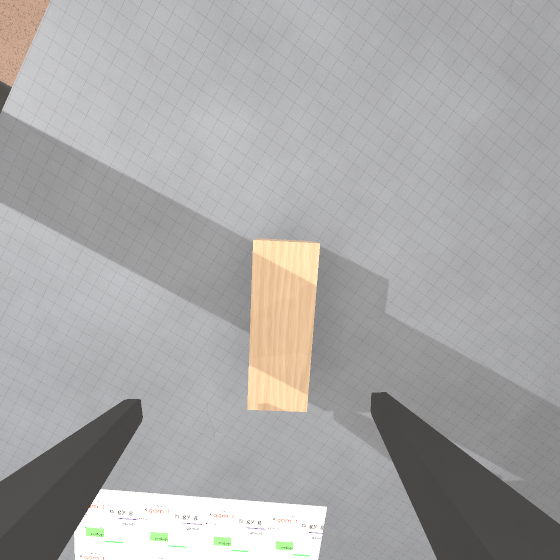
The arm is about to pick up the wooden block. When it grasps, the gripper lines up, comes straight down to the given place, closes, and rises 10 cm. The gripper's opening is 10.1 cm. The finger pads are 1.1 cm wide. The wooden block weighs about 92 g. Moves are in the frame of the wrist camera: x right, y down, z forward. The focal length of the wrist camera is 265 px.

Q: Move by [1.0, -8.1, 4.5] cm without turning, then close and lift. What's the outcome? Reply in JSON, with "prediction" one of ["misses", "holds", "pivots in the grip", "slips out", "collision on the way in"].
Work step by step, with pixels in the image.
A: Open fingertips: [197, 239] and [362, 235]
Their height above the table: 2.1 cm
Way in: clear.
The fingers overlap it by 2.0 cm from their tips.
Width at the pads: 3.5 cm
Once gripped, the pads press on it head-on.
Weight: about 92 g
Center of mass: [280, 319], 5.1 cm horizontally from the middle of where it's gripped
The pads can hold that.
Answer: {"prediction": "holds"}

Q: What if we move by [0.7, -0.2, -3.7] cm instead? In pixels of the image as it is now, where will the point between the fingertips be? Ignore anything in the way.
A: [268, 455]

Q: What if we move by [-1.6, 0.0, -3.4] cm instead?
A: [197, 456]

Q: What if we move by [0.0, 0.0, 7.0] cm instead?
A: [265, 358]
